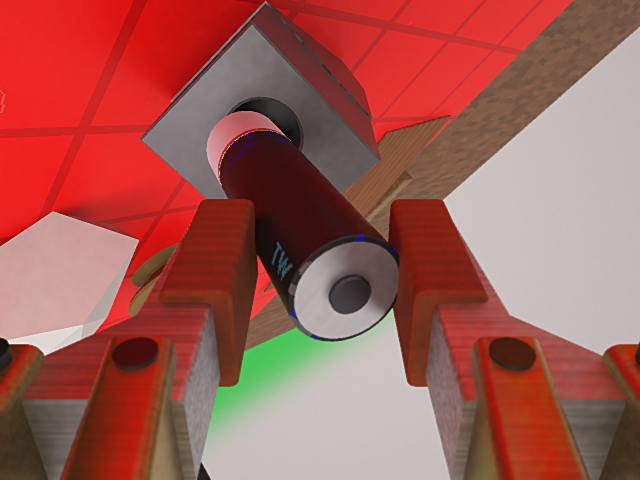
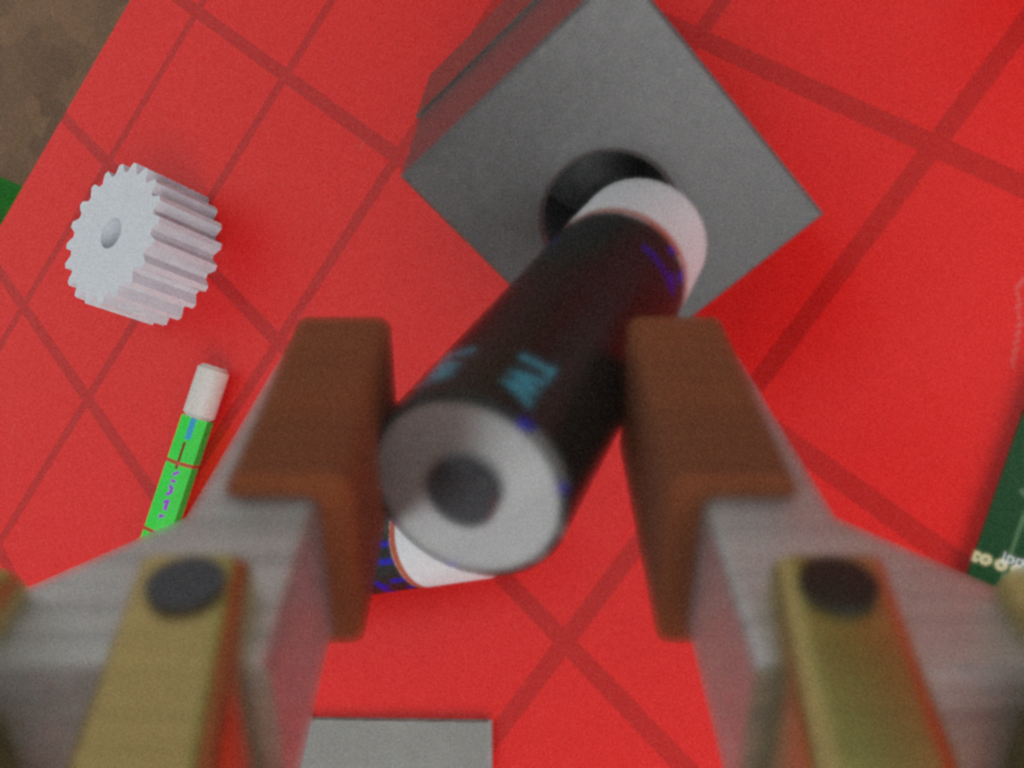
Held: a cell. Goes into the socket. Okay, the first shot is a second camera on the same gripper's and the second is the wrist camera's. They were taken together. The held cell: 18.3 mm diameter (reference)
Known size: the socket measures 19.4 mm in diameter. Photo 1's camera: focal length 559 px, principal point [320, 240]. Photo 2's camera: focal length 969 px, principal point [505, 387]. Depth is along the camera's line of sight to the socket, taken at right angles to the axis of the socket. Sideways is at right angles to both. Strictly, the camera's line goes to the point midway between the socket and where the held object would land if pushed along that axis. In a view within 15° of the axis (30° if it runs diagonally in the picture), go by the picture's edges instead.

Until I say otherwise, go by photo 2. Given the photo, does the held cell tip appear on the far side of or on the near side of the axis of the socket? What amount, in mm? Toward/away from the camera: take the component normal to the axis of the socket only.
far side, 1.6 mm
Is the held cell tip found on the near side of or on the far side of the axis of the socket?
far side
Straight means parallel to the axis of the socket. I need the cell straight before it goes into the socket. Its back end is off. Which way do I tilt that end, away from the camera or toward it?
Away from the camera.
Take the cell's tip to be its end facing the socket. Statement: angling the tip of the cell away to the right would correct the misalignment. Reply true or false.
false
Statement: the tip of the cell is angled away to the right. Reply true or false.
true
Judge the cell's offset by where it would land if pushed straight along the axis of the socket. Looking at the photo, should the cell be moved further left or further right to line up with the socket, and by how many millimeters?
Further left, 3.2 mm
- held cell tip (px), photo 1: [244, 147]
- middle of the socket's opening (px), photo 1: [262, 137]
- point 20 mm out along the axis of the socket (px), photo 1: [254, 166]
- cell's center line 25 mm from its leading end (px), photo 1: [272, 187]
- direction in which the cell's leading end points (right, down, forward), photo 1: [-0.34, -0.46, 0.82]
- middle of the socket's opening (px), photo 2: [609, 218]
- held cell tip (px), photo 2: [641, 242]
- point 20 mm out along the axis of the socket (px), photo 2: [624, 268]
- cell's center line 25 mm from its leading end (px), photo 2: [593, 309]
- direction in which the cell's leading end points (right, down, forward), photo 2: [0.34, -0.44, 0.83]
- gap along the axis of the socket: 9.0 mm
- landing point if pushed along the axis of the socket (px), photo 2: [633, 221]
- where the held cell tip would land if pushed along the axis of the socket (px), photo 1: [248, 136]
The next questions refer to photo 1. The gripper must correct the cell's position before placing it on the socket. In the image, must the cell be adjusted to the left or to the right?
To the right
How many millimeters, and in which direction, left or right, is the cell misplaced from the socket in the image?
3.5 mm, left
